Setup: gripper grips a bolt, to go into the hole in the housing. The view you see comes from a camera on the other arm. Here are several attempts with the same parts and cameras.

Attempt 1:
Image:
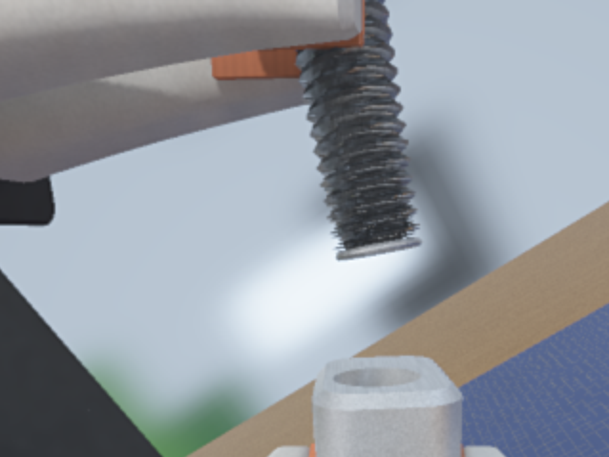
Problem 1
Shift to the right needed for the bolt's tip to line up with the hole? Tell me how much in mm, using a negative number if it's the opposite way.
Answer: -1.1
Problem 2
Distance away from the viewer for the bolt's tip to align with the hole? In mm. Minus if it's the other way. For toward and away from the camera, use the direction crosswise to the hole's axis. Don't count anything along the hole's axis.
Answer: -1.7

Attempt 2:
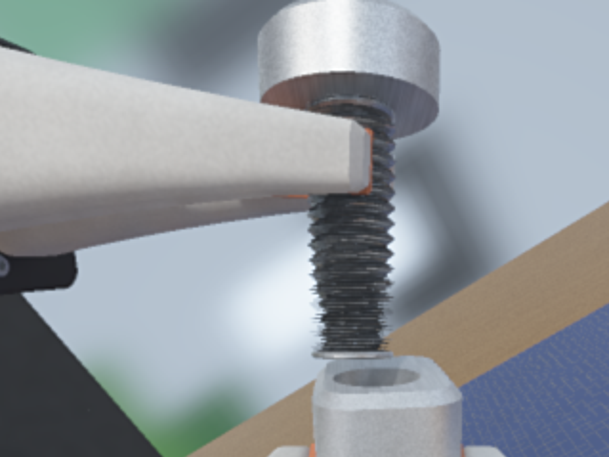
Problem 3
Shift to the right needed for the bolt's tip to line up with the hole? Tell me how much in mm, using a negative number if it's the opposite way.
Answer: 4.4
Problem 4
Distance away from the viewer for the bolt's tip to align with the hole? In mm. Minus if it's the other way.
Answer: -3.1

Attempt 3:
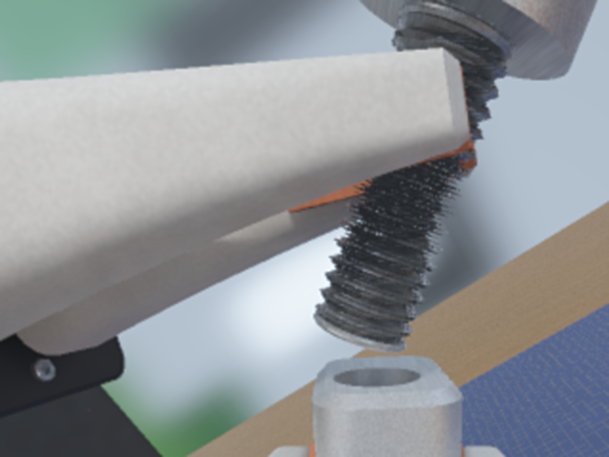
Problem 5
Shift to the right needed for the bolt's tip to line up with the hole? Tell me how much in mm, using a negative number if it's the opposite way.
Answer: 2.8
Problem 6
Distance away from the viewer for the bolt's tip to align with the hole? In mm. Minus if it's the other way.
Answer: 11.5
